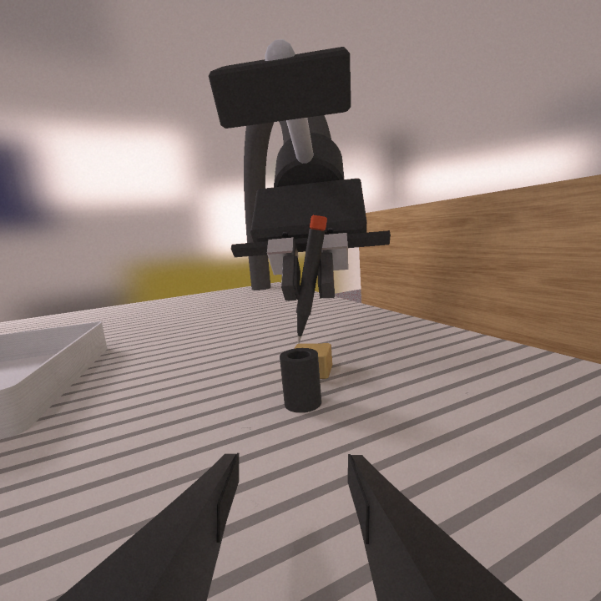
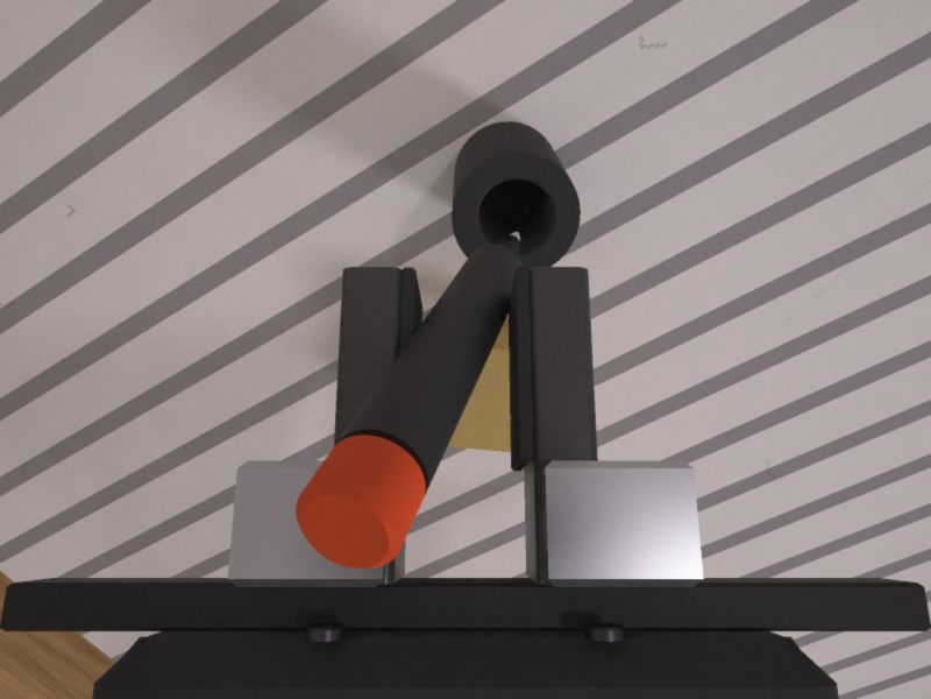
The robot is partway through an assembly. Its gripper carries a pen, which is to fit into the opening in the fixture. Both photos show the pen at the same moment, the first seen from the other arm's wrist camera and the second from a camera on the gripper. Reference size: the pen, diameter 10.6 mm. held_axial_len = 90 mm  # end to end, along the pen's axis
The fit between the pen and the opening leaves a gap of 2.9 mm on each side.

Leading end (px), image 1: [298, 343]
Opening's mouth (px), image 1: [298, 354]
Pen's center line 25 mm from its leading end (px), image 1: [303, 309]
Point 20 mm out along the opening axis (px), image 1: [296, 327]
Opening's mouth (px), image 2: [515, 217]
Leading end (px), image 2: [516, 234]
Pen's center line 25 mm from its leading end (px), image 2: [491, 277]
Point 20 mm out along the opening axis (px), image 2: [523, 248]
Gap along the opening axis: 8 mm
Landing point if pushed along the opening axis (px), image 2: [514, 222]
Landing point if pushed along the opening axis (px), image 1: [299, 353]
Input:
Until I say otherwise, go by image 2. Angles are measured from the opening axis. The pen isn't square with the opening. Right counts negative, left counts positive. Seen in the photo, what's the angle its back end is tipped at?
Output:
13°
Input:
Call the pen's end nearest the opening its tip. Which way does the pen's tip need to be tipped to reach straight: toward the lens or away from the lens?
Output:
Toward the lens, by 4°.
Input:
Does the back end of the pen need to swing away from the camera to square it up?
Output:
Yes
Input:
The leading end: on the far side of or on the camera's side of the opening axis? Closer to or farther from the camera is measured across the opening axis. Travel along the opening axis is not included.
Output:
Far side
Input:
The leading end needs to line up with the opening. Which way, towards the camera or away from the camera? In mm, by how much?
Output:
1 mm towards
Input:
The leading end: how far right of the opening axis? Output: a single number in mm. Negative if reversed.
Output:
-1
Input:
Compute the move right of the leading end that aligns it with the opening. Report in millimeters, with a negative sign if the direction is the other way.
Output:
1
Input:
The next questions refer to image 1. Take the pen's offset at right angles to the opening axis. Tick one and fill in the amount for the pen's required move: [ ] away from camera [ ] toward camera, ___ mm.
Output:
Toward camera, 1 mm
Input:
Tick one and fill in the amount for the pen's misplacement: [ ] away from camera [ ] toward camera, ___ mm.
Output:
Away from camera, 1 mm
